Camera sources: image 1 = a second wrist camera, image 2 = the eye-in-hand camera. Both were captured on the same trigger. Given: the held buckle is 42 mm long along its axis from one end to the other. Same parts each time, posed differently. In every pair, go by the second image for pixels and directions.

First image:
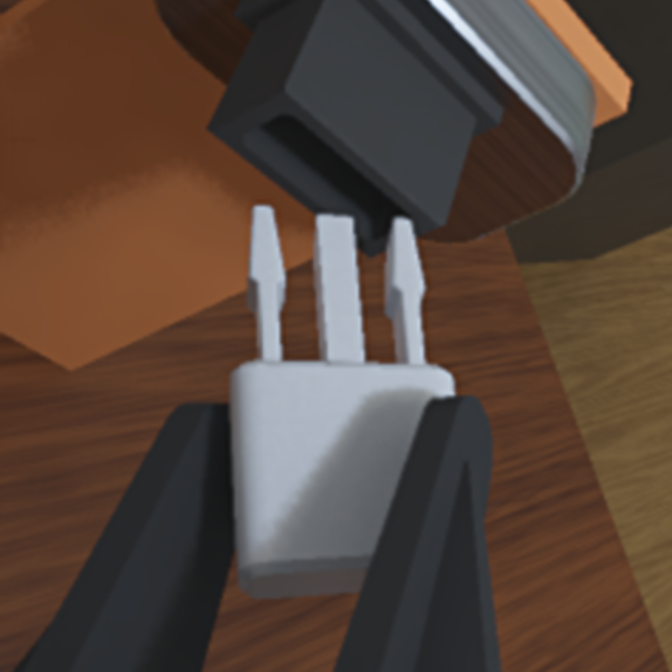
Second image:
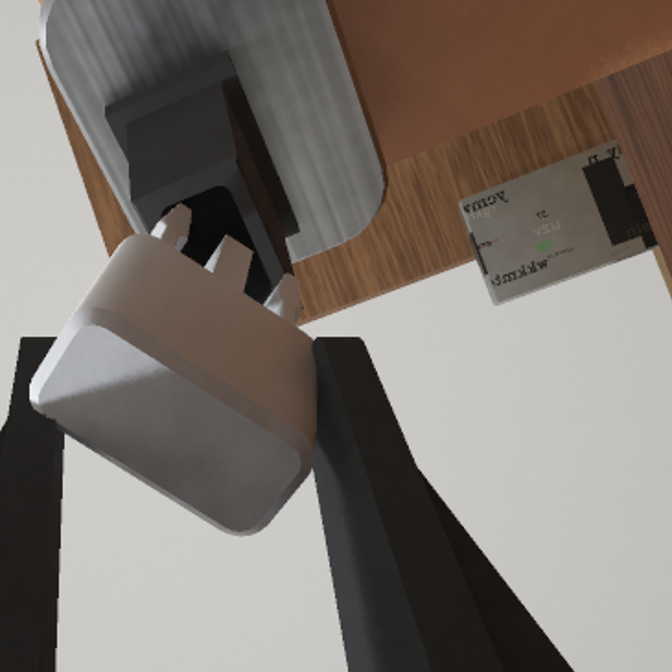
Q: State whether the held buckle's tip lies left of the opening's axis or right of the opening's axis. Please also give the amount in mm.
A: Left, 0.2 mm
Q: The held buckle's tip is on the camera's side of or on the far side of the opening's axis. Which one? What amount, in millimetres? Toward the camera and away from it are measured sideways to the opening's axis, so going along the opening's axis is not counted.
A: Camera's side, 2.4 mm
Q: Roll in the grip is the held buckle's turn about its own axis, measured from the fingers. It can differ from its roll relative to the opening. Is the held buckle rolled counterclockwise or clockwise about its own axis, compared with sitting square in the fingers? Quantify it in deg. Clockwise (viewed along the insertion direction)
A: Clockwise, 30.6°
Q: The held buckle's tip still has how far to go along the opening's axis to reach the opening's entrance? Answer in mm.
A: 5.8 mm

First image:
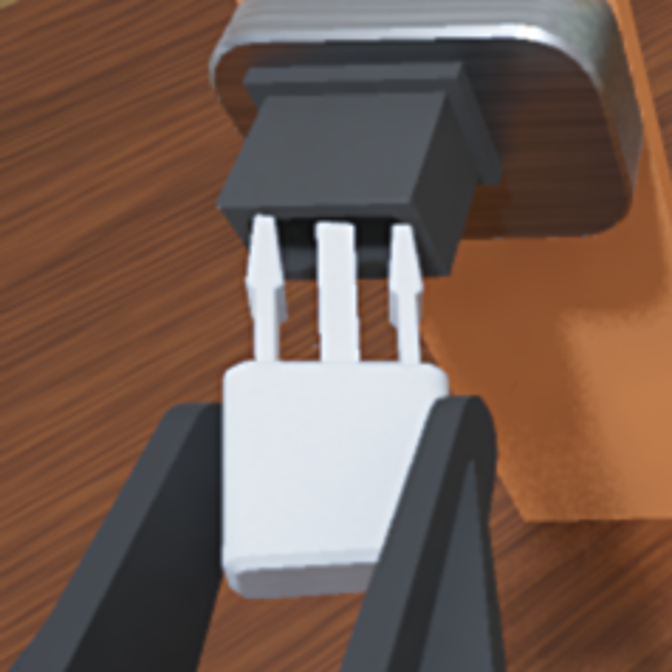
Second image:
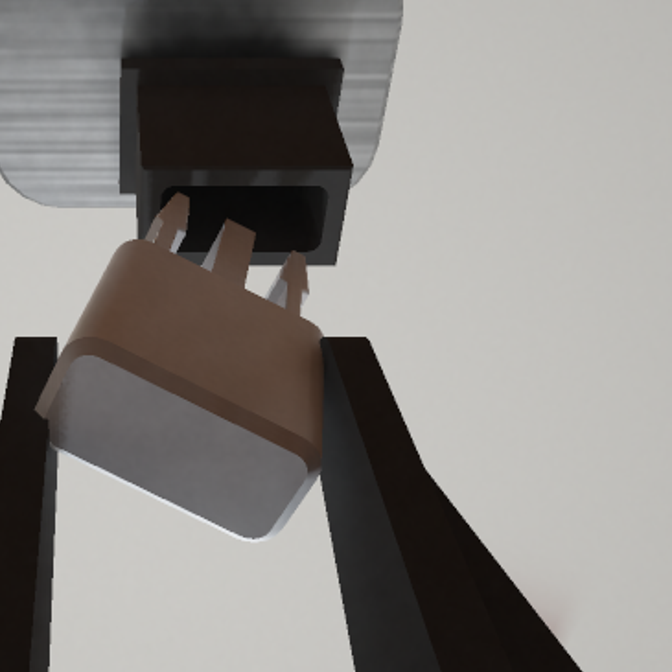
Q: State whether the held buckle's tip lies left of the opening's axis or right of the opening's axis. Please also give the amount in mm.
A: Left, 2.4 mm
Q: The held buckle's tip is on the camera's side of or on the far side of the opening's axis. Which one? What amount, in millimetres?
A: Far side, 2.2 mm
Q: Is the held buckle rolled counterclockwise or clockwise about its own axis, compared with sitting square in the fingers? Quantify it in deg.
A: Clockwise, 23.9°
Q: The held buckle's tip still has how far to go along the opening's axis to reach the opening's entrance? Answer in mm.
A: 2.6 mm
